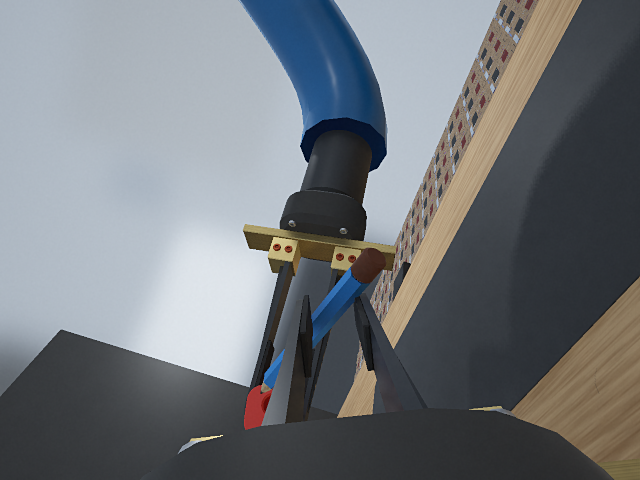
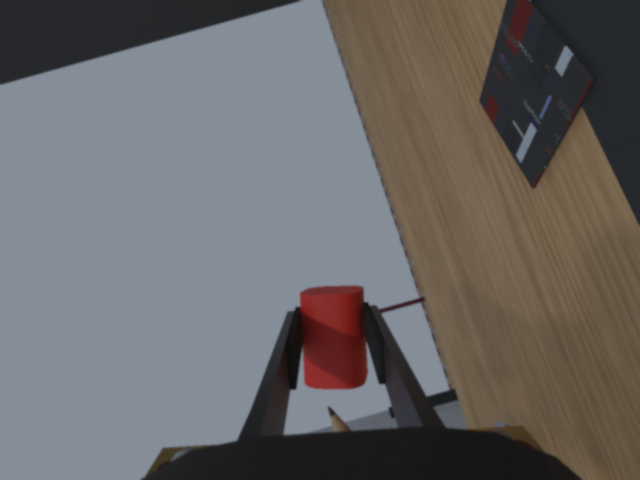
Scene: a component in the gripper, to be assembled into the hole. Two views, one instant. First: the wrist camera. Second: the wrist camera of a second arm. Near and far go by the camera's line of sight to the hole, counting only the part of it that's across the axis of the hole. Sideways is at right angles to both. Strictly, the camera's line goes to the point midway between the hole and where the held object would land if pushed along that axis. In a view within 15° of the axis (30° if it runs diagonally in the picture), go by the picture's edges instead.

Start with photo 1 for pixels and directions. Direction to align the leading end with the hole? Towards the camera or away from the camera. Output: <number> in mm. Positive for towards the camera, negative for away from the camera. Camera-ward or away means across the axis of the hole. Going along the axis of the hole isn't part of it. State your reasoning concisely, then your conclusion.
Photo 1: leading end at [261, 393], hole at [272, 404]
Photo 2: leading end at [328, 406], hole at [340, 380]
Let g be the gap along the axis, d the offset away from photo 1's camera, and s the offset to the right in photo 1
s ≈ -3.3 mm
In photo 1 it looks 7.0 mm out along the axis: 0.35 g + 0.93 d + 0.02 s = 7.0
In photo 2 it looks 9.3 mm out along the axis: 0.95 g + 0.26 d + 0.2 s = 9.3
Solving: g = 9.4 mm, d = 4.1 mm
=> 4.1
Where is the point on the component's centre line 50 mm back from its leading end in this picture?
[305, 340]
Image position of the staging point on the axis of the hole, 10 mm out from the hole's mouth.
[270, 396]
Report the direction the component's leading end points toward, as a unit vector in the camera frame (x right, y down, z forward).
[-0.45, 0.66, 0.60]
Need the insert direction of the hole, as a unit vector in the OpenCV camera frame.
[0.05, 0.64, 0.76]
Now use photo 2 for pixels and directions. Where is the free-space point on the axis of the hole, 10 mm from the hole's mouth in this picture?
[341, 406]
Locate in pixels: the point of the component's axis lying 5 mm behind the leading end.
[335, 418]
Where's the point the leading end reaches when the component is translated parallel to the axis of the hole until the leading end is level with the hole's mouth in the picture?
[327, 382]
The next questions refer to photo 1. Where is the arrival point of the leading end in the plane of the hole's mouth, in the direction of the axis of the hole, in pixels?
[263, 399]
